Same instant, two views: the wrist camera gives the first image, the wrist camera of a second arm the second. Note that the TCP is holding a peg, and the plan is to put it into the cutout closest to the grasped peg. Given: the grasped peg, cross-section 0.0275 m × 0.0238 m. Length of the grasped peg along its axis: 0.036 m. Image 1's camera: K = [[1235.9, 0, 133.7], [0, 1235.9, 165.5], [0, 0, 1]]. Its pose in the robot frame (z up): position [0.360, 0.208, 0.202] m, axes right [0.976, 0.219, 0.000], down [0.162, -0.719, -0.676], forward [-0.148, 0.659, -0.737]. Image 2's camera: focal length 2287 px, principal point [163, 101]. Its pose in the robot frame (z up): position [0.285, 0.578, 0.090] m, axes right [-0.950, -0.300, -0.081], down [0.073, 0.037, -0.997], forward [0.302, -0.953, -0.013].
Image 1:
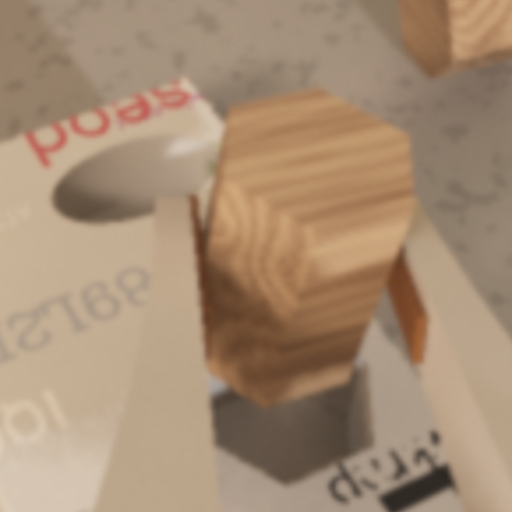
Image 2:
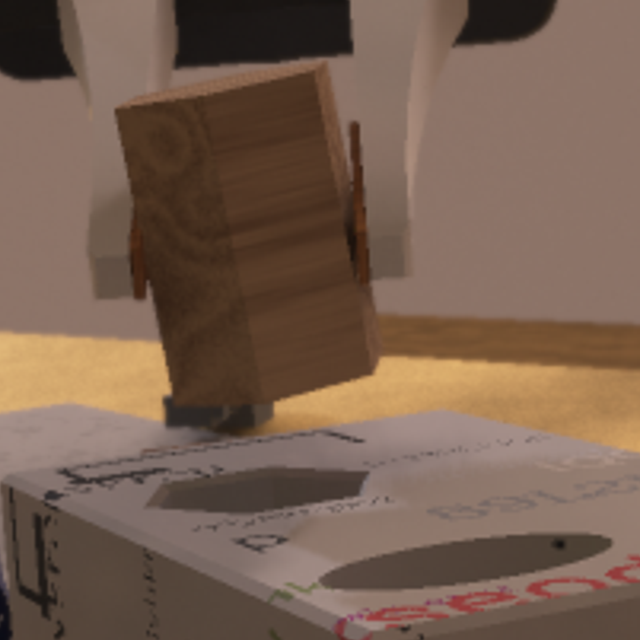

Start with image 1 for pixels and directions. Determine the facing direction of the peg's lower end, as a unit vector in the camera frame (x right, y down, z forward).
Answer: [-0.11, 0.72, 0.69]

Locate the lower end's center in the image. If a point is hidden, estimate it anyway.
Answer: [266, 331]

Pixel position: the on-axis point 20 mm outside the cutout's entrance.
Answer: [298, 322]

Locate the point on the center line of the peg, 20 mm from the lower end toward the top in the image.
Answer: [293, 240]

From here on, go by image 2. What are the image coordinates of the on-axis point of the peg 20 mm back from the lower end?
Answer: [248, 214]

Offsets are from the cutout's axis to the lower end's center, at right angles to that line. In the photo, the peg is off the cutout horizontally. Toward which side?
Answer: The right side

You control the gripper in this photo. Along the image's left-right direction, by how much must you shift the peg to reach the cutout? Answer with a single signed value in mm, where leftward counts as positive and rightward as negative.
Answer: +4 mm

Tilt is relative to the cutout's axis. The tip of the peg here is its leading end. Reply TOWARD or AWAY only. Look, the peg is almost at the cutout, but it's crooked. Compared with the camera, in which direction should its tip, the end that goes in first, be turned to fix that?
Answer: TOWARD

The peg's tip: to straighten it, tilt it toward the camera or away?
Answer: Toward, by 3°.

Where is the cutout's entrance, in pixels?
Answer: [259, 489]

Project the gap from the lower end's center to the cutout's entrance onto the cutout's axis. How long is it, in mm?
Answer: 14 mm

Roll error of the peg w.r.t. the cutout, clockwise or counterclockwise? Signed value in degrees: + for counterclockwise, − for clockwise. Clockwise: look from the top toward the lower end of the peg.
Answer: -3

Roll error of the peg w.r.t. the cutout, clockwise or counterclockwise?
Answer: Clockwise

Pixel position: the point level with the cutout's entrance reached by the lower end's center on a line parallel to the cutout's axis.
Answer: [290, 491]

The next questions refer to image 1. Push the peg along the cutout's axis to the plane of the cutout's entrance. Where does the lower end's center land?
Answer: [259, 382]

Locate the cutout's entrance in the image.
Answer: [285, 398]

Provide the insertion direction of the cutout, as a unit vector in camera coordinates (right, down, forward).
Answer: [0.00, 0.68, 0.74]

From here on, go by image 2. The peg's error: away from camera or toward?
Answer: Toward the camera.

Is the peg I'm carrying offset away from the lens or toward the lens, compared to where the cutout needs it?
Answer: It's offset toward the lens.

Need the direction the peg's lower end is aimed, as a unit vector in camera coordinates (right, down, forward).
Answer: [0.20, 0.98, 0.07]

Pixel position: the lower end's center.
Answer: [280, 377]

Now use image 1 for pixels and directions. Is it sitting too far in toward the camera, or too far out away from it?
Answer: Too far out away from it

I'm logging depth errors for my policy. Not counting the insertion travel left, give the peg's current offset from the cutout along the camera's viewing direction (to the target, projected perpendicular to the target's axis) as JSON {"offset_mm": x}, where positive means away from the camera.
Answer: {"offset_mm": 2}
